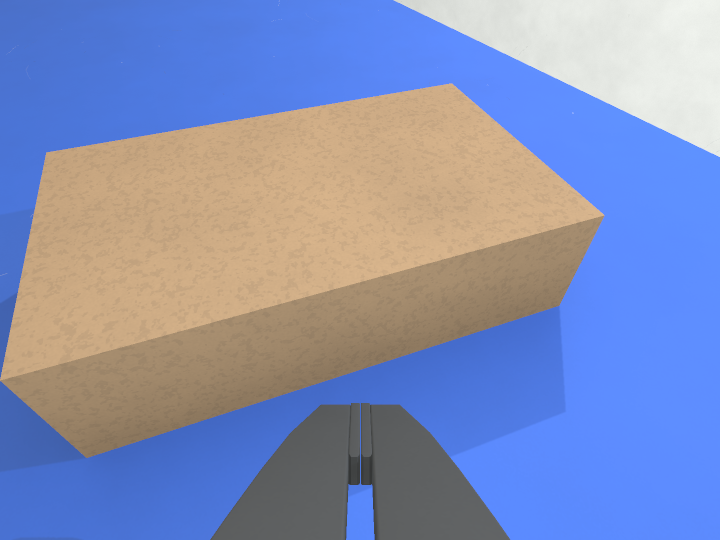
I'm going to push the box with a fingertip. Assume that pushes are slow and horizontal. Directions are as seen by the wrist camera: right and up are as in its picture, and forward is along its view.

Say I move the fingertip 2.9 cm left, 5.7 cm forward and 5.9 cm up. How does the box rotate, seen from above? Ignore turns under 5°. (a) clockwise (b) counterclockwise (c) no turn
a

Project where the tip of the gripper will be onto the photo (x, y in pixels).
[278, 197]

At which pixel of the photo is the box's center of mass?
[308, 230]

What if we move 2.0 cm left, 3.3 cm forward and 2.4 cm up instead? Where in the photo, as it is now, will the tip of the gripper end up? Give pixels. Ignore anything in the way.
[294, 300]

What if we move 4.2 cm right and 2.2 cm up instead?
[540, 318]
